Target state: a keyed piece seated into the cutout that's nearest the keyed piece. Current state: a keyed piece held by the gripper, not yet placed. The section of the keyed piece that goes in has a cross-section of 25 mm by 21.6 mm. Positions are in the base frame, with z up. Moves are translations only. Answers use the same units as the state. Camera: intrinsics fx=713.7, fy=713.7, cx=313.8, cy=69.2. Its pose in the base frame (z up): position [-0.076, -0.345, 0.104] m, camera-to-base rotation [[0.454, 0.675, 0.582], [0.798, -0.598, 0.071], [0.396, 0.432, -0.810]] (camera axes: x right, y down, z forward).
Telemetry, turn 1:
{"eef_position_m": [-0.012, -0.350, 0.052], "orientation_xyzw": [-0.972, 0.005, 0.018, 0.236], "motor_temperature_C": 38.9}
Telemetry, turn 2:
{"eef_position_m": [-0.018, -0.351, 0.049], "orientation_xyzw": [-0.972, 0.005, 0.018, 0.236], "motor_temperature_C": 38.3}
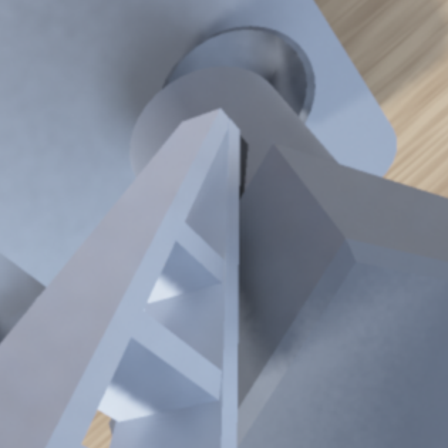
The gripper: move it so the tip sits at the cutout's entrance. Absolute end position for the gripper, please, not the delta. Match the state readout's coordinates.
[-0.015, -0.345, 0.042]

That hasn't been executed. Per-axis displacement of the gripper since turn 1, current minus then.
[-0.006, -0.001, -0.003]
